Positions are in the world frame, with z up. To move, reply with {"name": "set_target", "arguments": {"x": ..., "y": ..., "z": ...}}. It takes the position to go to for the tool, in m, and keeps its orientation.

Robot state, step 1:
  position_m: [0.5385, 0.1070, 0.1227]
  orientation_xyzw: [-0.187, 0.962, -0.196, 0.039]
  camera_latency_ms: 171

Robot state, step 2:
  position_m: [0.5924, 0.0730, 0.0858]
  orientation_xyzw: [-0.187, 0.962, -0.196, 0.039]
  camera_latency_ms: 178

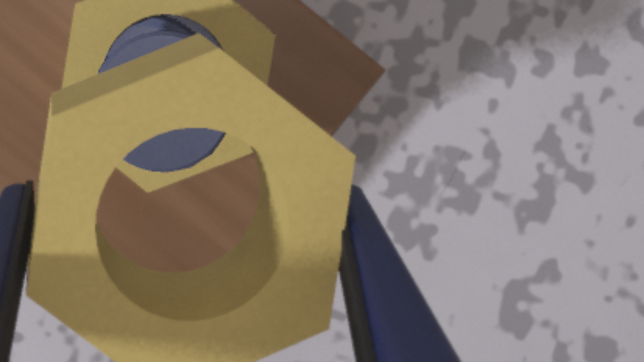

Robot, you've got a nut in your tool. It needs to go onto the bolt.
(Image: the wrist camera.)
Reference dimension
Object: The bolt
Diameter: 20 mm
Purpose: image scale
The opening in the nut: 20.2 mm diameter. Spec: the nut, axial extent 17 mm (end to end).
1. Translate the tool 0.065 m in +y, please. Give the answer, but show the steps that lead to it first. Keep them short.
Now at [0.5924, 0.0730, 0.0858]
Move by [0.0000, 0.0650, 0.0000]
x: 0.5924 + 0.0000 = 0.5924
y: 0.0730 + 0.0650 = 0.1380
z: 0.0858 + 0.0000 = 0.0858
Answer: {"name": "set_target", "arguments": {"x": 0.5924, "y": 0.1380, "z": 0.0858}}
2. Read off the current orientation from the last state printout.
[-0.187, 0.962, -0.196, 0.039]
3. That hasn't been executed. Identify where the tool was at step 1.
[0.5385, 0.1070, 0.1227]
